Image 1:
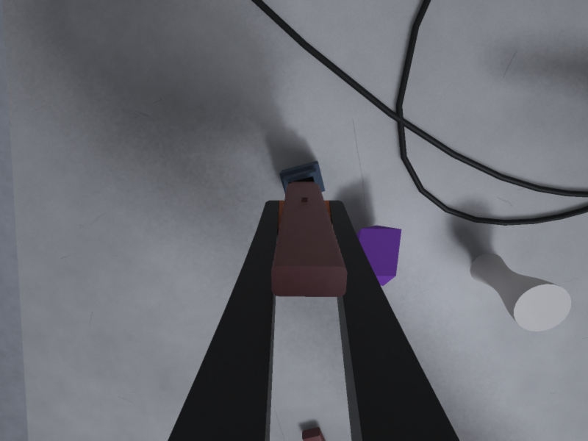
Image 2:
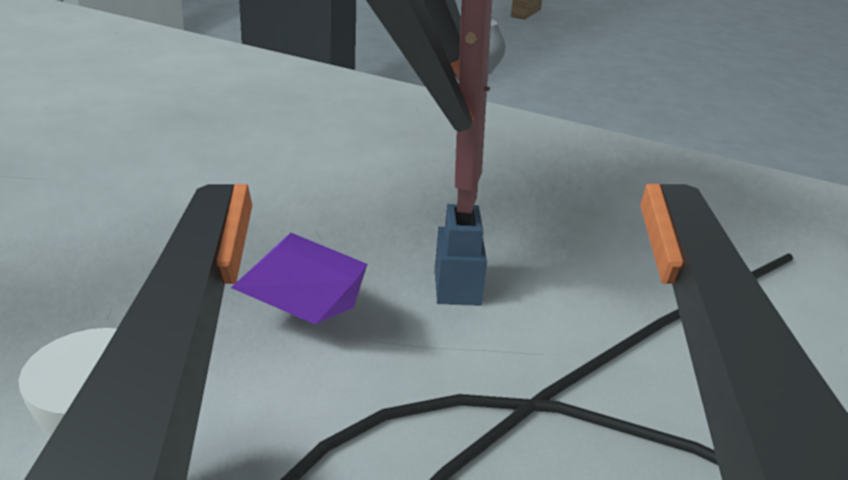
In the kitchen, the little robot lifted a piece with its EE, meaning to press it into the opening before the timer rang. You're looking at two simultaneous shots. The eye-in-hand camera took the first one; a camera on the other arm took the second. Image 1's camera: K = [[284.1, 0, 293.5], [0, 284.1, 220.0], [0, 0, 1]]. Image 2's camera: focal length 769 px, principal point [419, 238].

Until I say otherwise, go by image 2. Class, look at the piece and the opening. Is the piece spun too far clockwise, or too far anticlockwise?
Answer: clockwise
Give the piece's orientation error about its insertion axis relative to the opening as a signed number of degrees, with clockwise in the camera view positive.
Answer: 15°
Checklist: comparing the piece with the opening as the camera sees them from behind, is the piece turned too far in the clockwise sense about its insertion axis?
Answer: Yes
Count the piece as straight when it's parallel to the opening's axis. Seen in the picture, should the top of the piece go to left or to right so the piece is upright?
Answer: right
